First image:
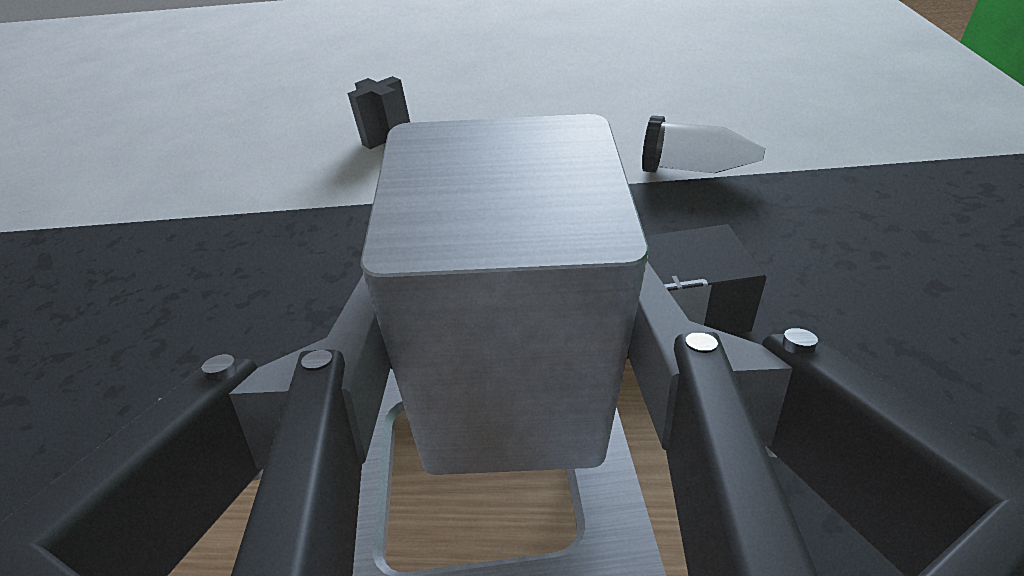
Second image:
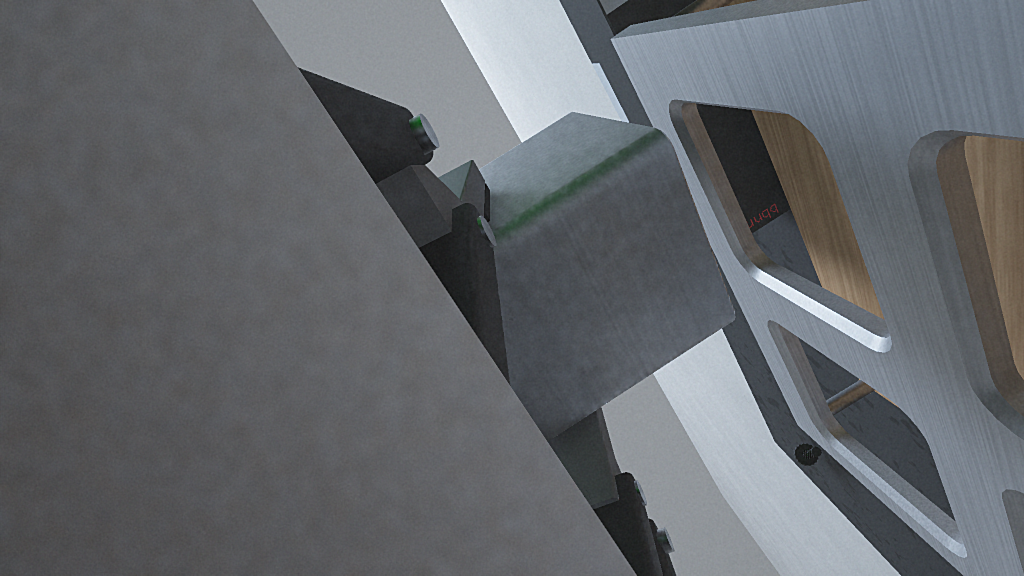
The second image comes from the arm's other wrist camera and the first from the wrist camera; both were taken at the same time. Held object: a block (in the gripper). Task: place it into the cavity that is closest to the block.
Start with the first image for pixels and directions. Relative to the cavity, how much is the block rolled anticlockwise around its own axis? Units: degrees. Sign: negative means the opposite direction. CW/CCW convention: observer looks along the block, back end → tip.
-4
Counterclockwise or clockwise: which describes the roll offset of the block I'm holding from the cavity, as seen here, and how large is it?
Clockwise, 4°.
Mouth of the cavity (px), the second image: (766, 216)
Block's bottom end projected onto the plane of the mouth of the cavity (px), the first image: (516, 433)
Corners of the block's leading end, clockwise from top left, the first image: (431, 330), (583, 323), (608, 468), (420, 476)
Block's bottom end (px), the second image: (647, 208)
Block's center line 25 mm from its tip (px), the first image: (508, 332)
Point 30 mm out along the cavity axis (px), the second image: (644, 294)
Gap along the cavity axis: 19 mm
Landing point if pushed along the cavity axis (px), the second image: (722, 160)
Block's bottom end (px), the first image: (510, 392)
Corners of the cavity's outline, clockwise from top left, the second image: (667, 105), (807, 125), (890, 354), (742, 267)
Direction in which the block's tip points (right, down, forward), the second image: [0.84, -0.54, 0.04]
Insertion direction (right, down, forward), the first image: [0.10, 0.75, 0.66]
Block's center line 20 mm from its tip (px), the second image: (570, 257)
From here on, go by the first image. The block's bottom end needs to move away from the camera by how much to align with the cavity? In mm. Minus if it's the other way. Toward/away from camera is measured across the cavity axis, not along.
-8
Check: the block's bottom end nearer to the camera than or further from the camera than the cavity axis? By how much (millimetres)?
8 mm further
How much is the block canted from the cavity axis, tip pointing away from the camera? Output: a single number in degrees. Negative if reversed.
6
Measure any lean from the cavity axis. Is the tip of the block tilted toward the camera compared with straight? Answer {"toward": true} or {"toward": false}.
{"toward": false}
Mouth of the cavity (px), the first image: (475, 466)
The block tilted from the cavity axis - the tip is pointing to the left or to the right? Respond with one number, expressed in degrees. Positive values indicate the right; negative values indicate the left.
-3
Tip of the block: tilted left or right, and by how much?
Left by 3°
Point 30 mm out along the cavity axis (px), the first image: (458, 399)
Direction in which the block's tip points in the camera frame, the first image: [0.03, 0.69, 0.72]
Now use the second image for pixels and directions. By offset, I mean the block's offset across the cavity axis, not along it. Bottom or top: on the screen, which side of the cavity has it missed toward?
top
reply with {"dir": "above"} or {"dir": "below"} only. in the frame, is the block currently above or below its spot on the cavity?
{"dir": "above"}
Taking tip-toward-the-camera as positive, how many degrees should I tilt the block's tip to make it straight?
6 degrees
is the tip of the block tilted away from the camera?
yes
